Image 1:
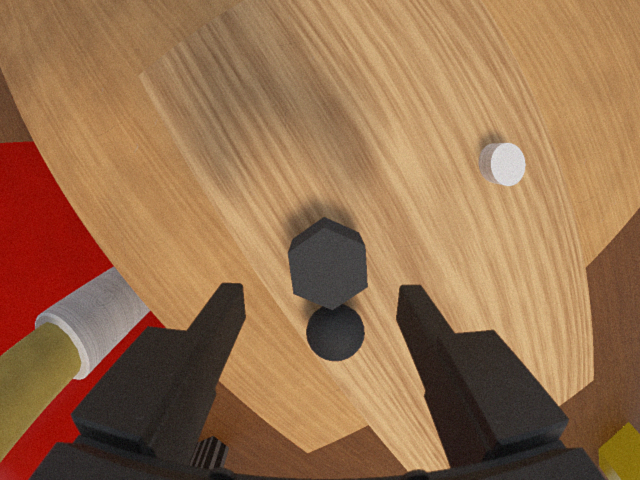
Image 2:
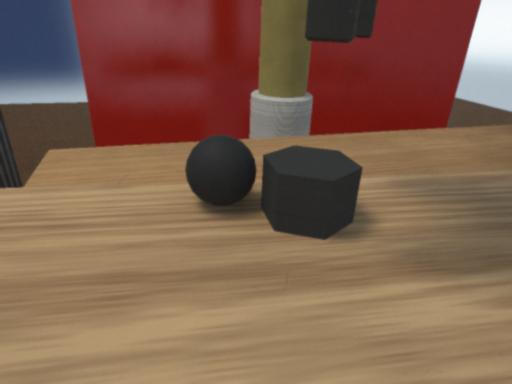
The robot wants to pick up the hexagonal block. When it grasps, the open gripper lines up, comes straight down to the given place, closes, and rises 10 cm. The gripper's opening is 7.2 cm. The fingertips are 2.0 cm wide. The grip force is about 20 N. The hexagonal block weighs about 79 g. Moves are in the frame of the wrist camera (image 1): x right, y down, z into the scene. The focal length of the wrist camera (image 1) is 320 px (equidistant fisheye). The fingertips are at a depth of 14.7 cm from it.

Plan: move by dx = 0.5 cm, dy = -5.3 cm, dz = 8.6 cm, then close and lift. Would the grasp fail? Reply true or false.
true

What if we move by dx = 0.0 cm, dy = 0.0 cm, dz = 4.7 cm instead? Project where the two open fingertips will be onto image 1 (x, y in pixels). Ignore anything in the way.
[262, 286] and [378, 287]

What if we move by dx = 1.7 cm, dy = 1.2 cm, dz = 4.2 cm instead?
[288, 308] and [406, 308]

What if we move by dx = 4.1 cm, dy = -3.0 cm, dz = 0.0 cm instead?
[332, 236] and [475, 238]

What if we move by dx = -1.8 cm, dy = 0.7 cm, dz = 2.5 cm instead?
[224, 303] and [353, 306]

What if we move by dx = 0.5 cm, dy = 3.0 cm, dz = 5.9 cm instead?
[273, 327] and [381, 328]

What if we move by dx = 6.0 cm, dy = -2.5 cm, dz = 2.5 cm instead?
[364, 247] and [482, 247]

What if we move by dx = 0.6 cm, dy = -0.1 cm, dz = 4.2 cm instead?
[271, 286] and [390, 286]

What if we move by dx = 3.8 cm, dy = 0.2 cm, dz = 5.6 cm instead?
[324, 287] and [431, 286]
